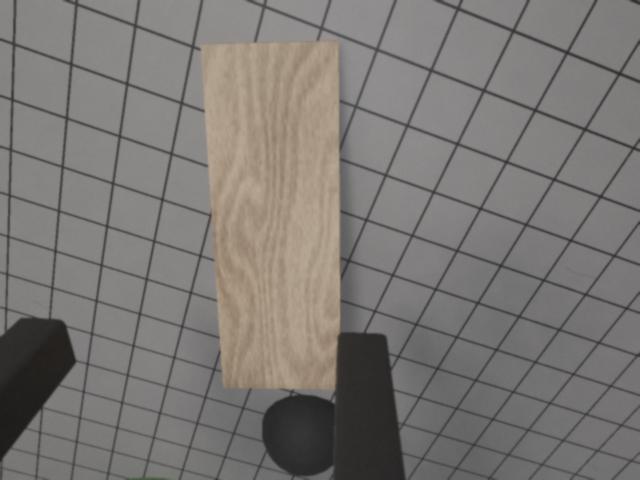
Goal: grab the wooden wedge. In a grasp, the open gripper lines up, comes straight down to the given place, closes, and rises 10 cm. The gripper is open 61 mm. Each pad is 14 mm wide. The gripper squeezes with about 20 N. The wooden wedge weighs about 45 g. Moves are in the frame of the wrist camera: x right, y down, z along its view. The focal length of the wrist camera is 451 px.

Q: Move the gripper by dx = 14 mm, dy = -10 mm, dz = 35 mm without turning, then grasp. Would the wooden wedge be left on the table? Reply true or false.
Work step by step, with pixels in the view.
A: Open fingertips: (179, 284) and (376, 293)
Their height above the table: 30 mm
Way in: clear.
Between the pads: nothing. They close 8 mm short of it.
Answer: true
